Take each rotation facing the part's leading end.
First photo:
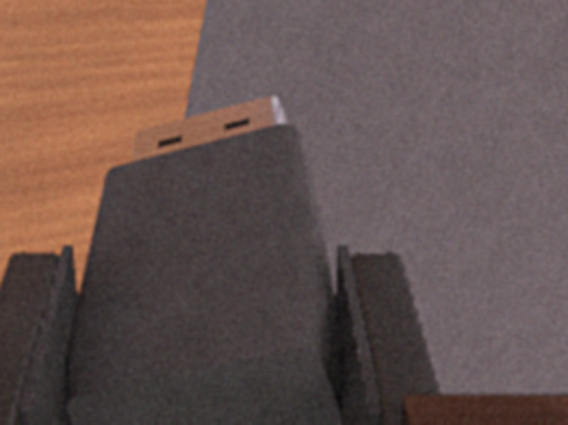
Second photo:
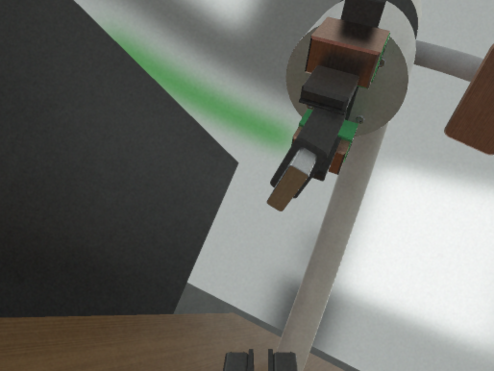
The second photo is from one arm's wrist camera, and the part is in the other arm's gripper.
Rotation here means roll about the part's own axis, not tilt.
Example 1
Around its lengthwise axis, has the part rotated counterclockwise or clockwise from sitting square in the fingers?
clockwise
